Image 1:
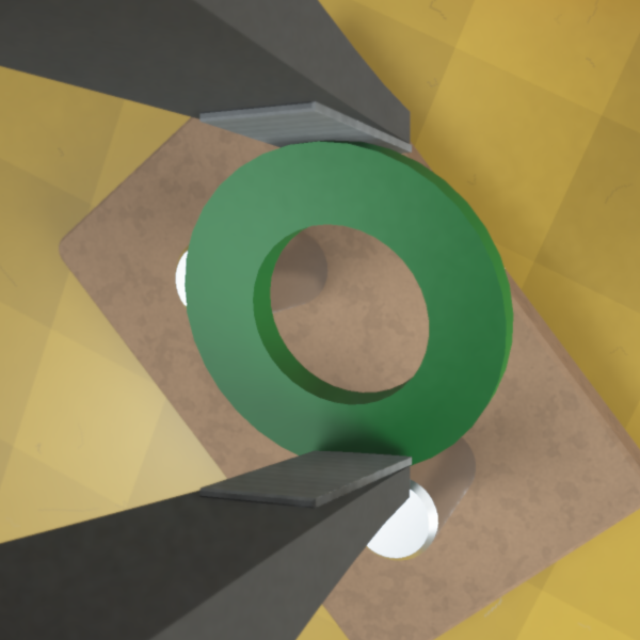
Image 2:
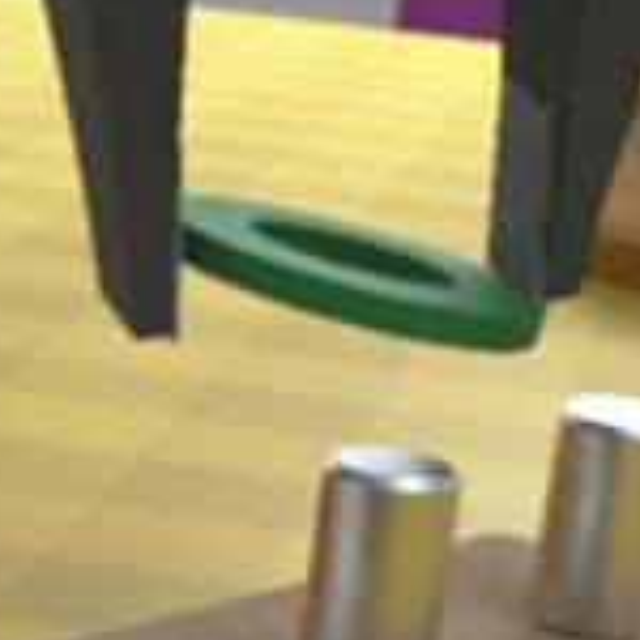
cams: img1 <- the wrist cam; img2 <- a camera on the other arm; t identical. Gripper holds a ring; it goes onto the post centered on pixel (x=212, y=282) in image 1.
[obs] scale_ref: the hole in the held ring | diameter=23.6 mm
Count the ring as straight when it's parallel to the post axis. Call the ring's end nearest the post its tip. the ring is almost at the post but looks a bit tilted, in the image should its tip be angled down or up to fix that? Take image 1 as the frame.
its tip should be angled down.

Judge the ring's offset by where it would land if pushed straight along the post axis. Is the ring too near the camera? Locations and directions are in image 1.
Yes

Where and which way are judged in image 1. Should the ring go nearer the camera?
No

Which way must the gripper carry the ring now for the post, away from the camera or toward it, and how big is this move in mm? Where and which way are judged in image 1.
Away from the camera, 26.8 mm.

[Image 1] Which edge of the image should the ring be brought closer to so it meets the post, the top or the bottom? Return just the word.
top

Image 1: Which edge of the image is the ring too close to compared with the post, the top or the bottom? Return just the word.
bottom

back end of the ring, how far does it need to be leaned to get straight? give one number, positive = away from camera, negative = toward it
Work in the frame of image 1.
-4°

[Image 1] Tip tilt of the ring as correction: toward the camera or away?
As correction, the tip should be tilted 4° away from the camera.

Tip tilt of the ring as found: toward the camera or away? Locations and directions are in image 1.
As found, the tip is tilted 4° toward the camera.
